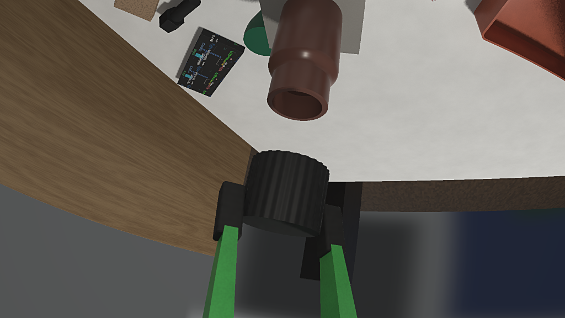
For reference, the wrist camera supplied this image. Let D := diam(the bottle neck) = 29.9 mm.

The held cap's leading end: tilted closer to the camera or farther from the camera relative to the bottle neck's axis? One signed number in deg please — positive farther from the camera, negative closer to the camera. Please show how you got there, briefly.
Leading end at (290, 167)
20 mm back along its center line: (281, 211)
If it were straight, that would be at (283, 212)
The difference has a component of 0.1 px closer to the camera
At about 0.48 px/mm, that's 0.1 / 0.48 = 0.2 mm
Its tail end leans asin(0.2 / 20) = 1° that way, so its leading end points farther from the camera
Answer: 1

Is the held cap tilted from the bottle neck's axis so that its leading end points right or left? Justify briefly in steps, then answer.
Leading end at (290, 167)
20 mm back along its center line: (281, 211)
If it were straight, that would be at (283, 212)
The difference has a component of 1.6 px left
At about 2.4 px/mm, that's 1.6 / 2.4 = 0.7 mm
Its tail end leans asin(0.7 / 20) = 2° that way, so its leading end points right
Answer: Right
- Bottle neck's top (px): (297, 105)
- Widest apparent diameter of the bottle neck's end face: 59 px
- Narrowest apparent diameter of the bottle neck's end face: 31 px
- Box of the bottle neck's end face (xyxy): [267, 88, 326, 120]
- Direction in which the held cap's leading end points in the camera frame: [0.20, -0.91, 0.38]
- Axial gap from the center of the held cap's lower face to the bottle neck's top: 31.8 mm
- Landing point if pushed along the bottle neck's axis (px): (300, 106)
